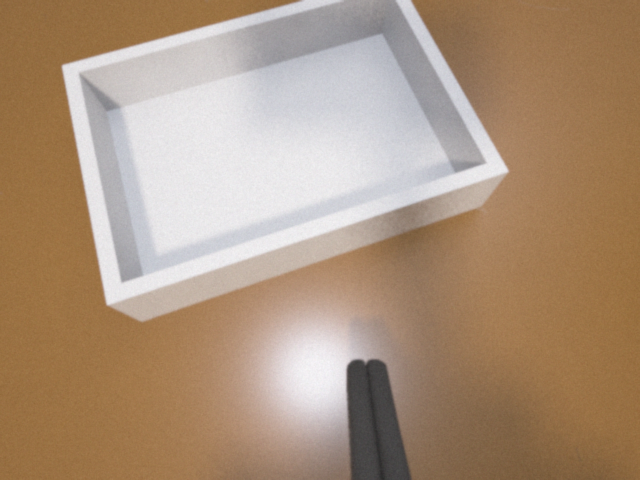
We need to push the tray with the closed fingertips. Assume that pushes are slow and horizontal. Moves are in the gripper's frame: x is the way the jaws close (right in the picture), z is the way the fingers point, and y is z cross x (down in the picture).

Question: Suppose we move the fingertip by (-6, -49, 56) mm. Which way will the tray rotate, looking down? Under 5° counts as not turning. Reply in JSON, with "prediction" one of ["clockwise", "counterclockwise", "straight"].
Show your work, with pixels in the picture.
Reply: The push goes from (365, 370) to (333, 107).
In the picture, it goes mostly up.
The center of mass is at (278, 144). Projected to the push's height, it's at (275, 130).
The push's line passes right of the center of mass.
Pushing up, right of the center of mass, turns it counterclockwise.
Answer: {"prediction": "counterclockwise"}
